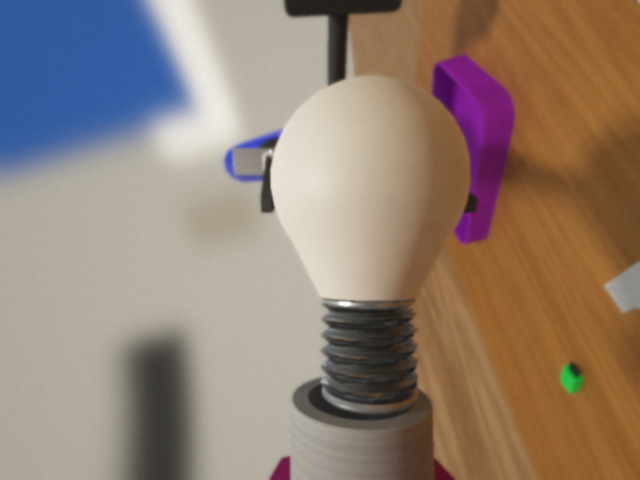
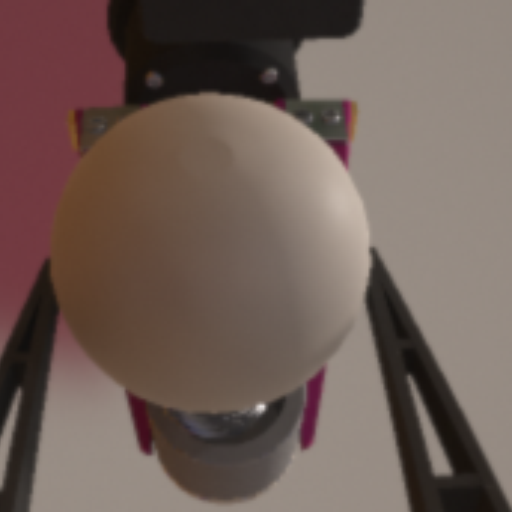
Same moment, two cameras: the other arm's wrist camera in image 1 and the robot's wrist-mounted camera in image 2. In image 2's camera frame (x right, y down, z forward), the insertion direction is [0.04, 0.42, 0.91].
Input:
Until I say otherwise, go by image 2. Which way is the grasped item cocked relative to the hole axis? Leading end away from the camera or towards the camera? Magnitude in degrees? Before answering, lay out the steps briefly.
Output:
If it were straight, the grasped item would be seen about 23° from end-on
It's seen about 23° from end-on
Its back end leans 23 - 23 = 0°
=> 0 degrees
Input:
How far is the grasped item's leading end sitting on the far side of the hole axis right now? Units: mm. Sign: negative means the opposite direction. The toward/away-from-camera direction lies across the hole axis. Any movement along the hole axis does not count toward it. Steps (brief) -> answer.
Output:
Image 2: leading end at (214, 387), hole at (225, 387)
Image 1: leading end at (369, 394), hole at (360, 396)
Let g be the gap along the axis, d the offset away from image 2's camera, and s the offset to the right in image 2
s ≈ -2.4 mm
In image 2 it looks 0.0 mm out along the axis: 0.4 g + 0.92 d + 0.01 s = 0.0
In image 1 it looks 0.4 mm out along the axis: 0.93 g - 0.36 d - 0.04 s = 0.4
Solving: g = 0.3 mm, d = -0.1 mm
=> -0.1
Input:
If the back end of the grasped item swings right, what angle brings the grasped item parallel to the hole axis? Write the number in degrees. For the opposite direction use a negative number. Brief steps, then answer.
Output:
Leading end at (214, 387)
50 mm back along its center line: (210, 276)
If it were straight, that would be at (210, 273)
The difference has a component of 0.0 px left
At about 5.76 px/mm, that's 0.0 / 5.76 = 0.0 mm
Its back end leans asin(0.0 / 50) = 0° that way
=> 0
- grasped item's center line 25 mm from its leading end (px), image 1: (368, 299)
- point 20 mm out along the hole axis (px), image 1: (359, 319)
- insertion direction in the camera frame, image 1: [0.00, 1.00, -0.07]
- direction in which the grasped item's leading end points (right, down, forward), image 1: [0.00, 1.00, -0.08]
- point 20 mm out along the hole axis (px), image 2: (225, 349)
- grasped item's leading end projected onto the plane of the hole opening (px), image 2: (214, 388)
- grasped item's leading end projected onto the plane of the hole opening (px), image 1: (369, 395)
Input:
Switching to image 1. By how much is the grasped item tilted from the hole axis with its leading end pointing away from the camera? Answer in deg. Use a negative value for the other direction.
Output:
-1
